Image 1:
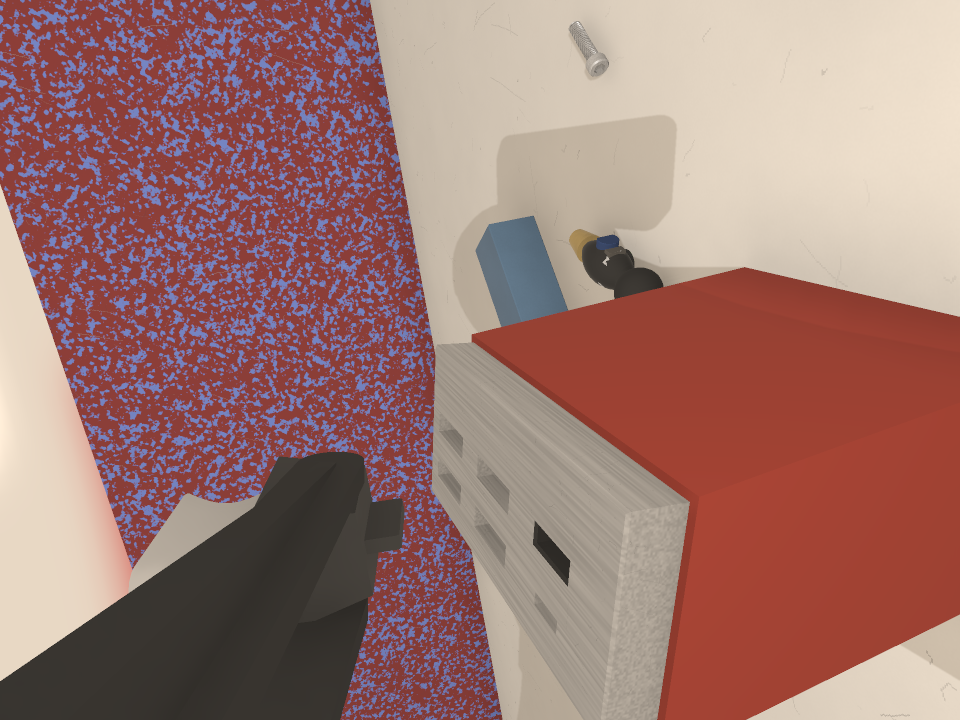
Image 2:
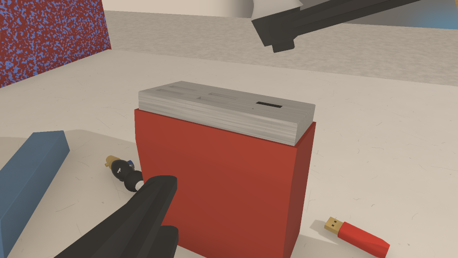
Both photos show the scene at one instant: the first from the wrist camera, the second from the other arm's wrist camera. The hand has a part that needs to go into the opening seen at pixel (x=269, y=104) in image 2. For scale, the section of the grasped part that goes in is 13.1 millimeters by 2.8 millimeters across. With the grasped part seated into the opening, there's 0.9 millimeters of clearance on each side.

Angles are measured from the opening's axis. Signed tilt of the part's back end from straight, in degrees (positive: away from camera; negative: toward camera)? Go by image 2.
-5°

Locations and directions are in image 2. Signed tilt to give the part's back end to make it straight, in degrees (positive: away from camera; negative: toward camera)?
+5°

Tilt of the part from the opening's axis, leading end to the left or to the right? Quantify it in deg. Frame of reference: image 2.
Right, 20 degrees

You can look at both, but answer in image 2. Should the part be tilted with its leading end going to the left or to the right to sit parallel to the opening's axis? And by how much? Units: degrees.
Left, 20 degrees

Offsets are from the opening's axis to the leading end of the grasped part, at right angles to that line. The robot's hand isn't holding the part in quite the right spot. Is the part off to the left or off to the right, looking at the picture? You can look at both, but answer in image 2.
It's off to the right.

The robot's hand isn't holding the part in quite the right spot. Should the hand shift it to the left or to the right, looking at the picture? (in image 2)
It should shift it to the left.

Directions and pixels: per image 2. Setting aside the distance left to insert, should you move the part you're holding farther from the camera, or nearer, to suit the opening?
Nearer

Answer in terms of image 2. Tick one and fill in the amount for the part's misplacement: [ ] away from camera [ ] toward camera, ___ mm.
Away from camera, 12.3 mm

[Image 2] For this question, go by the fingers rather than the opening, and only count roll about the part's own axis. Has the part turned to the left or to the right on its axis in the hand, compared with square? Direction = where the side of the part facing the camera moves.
Left
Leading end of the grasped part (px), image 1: [402, 522]
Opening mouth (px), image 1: [550, 552]
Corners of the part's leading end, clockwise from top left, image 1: [402, 498], [404, 510], [401, 547], [399, 534]
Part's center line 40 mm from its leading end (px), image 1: [185, 555]
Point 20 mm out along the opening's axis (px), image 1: [460, 568]
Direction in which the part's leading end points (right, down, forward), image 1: [0.99, -0.15, 0.02]
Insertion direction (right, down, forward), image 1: [0.93, -0.06, 0.36]
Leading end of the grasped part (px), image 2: [284, 50]
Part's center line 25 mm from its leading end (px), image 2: [275, 9]
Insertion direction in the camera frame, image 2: [-0.07, 0.94, 0.34]
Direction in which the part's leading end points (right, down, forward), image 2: [0.28, 0.89, 0.36]
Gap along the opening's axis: 32.5 mm
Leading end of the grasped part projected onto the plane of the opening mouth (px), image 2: [277, 100]
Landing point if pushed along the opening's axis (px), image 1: [558, 498]

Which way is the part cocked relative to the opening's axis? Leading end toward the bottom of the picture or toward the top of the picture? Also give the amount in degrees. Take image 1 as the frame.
Down, 1 degree

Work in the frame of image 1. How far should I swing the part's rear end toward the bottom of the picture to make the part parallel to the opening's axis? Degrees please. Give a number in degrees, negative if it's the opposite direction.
1
